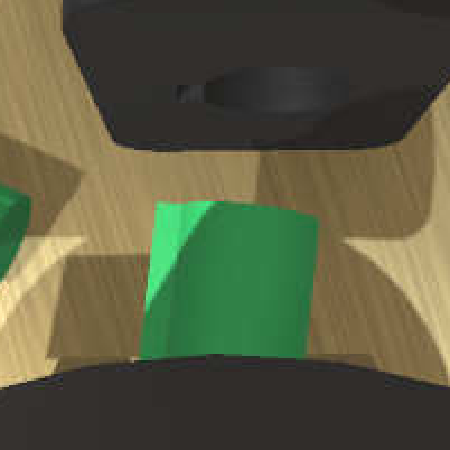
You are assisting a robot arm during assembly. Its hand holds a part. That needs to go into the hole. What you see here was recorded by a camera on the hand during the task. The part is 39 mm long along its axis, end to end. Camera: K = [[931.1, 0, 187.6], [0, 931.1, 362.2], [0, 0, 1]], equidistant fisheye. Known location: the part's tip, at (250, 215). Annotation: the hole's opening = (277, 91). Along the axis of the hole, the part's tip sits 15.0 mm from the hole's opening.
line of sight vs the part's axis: 81°

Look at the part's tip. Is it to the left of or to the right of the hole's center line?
left
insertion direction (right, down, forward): [-0.01, -1.00, 0.01]
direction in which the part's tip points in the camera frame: [0.11, -0.99, -0.01]

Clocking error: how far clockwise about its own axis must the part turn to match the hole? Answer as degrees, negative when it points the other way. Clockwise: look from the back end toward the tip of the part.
0

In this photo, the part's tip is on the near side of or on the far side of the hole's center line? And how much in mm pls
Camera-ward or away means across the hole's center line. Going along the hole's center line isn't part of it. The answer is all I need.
2.8 mm to the far side
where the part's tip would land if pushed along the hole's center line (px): (247, 98)
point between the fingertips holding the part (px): (215, 393)
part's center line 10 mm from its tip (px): (241, 295)
